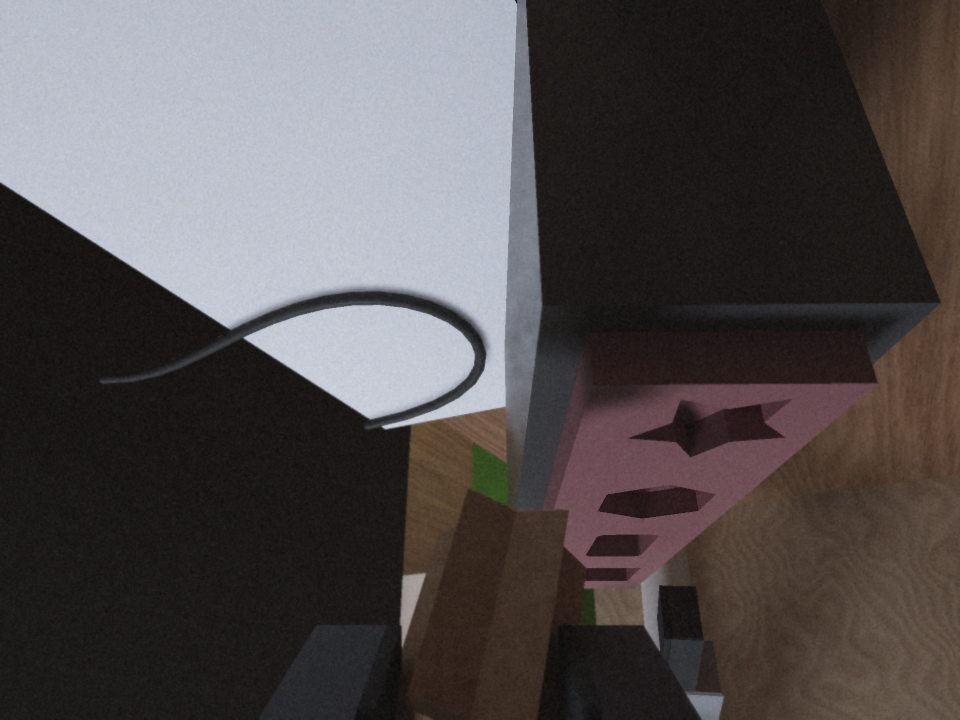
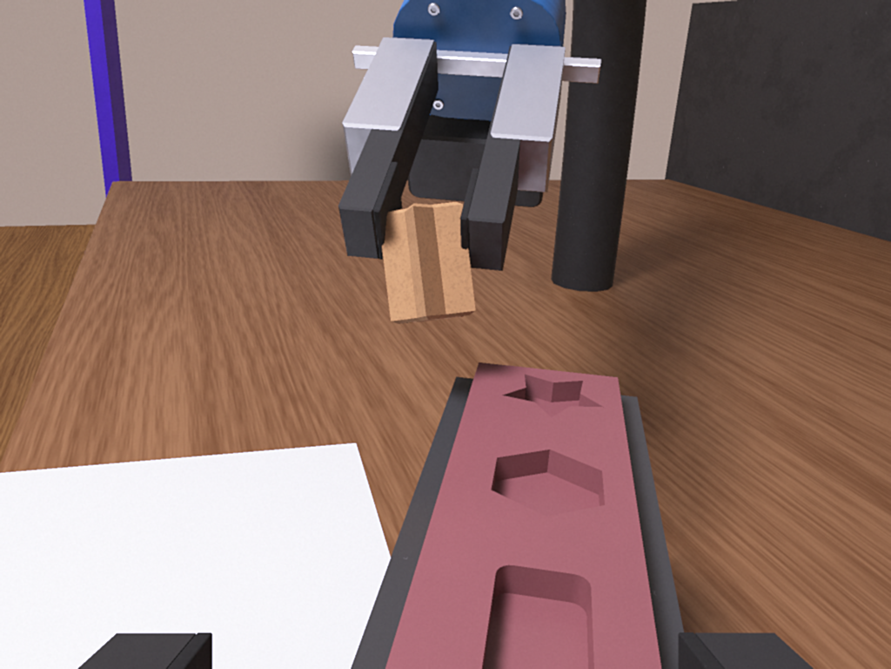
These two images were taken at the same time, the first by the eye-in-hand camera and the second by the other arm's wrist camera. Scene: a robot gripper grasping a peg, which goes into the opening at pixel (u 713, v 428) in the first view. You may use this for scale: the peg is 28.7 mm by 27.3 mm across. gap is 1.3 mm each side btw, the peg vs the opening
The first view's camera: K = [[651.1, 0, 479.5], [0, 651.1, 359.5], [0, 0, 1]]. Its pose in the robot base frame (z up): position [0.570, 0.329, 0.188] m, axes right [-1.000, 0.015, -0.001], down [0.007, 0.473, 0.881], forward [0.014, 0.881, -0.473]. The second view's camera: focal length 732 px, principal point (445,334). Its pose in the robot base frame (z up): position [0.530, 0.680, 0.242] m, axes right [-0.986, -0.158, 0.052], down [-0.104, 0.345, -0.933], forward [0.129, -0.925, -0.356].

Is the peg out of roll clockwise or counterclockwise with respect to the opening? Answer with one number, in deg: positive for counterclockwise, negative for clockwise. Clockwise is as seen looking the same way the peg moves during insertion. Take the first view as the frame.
-1
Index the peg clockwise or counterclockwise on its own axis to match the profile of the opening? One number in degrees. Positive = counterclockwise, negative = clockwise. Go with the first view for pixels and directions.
1
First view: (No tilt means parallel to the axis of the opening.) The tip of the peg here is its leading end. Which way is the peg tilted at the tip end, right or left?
Right
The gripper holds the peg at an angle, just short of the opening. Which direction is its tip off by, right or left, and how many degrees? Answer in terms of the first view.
Right, 9 degrees
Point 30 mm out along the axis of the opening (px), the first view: (741,581)
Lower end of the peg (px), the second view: (435,319)
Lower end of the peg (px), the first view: (514,532)
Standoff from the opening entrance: 21.5 mm
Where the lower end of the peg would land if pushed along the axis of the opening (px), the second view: (433,377)
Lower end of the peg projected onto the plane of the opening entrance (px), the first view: (511,425)
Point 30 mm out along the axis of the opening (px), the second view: (562,309)
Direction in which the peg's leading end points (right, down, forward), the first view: [0.23, -0.66, 0.72]
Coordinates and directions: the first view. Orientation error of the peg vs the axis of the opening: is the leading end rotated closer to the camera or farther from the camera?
Farther
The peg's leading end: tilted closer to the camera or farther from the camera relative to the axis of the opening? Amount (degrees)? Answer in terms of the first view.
21 degrees farther
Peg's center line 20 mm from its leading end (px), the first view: (491,635)
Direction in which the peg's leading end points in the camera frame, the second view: [0.12, 0.99, 0.00]
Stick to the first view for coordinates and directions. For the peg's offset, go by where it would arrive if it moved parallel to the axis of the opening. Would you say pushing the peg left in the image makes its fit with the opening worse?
Yes
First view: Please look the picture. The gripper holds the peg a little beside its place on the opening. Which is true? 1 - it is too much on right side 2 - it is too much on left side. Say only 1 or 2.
2
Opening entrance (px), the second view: (552,394)
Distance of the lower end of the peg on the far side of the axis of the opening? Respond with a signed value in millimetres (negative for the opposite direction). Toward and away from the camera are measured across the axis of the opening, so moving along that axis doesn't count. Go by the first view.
-10.4
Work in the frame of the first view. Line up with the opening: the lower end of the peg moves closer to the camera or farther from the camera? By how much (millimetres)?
10.4 mm farther
